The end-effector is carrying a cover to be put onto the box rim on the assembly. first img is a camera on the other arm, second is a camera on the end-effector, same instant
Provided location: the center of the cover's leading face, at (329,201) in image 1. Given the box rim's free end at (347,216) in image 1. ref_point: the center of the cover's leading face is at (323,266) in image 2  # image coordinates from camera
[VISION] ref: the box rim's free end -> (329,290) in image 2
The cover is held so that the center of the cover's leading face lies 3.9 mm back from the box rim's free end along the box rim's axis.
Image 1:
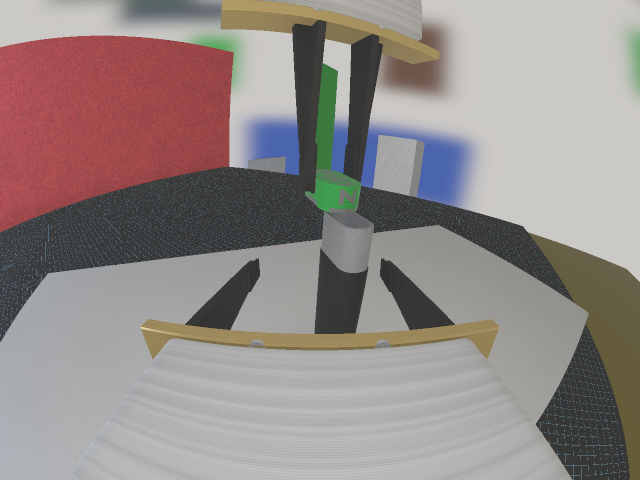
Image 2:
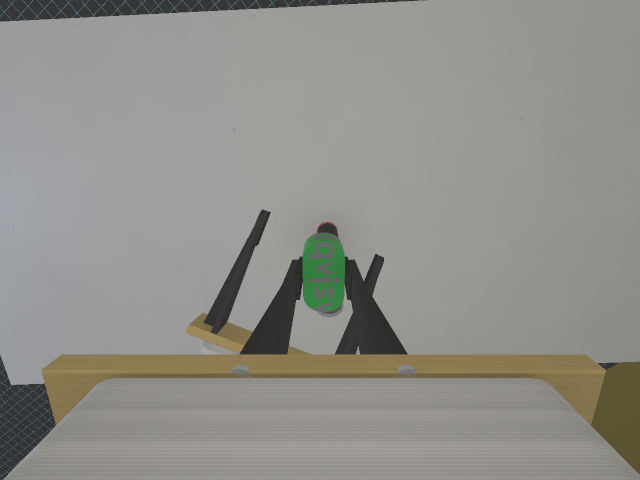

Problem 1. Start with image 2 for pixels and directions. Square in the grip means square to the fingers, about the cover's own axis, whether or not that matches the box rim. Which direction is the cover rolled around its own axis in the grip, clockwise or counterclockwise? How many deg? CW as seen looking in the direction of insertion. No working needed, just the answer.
0°
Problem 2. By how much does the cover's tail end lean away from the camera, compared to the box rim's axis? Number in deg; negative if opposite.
+3
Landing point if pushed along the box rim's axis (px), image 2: (323,263)
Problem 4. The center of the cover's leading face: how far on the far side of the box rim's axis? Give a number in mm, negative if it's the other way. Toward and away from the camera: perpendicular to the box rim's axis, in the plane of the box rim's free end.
-15.1
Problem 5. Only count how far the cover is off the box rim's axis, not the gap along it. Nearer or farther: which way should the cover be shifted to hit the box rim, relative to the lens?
Farther
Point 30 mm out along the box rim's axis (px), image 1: (353,154)
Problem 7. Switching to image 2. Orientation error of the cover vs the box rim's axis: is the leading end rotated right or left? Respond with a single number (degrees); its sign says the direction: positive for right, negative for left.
-1
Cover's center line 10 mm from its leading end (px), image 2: (323,274)
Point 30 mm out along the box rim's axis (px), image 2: (330,319)
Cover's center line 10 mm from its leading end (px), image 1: (331,182)
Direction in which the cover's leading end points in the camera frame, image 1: [-0.10, 0.89, 0.44]
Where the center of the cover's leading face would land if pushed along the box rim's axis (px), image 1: (328,208)
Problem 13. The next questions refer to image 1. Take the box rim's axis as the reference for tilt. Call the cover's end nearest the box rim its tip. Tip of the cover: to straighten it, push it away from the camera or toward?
Toward
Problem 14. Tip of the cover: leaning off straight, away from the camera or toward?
Away
